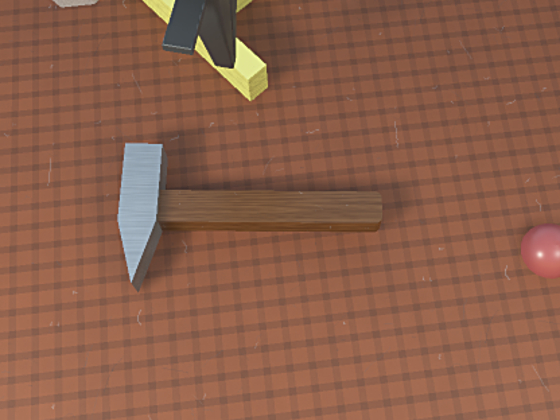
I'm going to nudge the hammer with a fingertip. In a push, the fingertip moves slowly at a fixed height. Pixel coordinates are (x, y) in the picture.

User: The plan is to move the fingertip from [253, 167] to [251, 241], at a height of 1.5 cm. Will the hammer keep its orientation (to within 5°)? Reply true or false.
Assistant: false
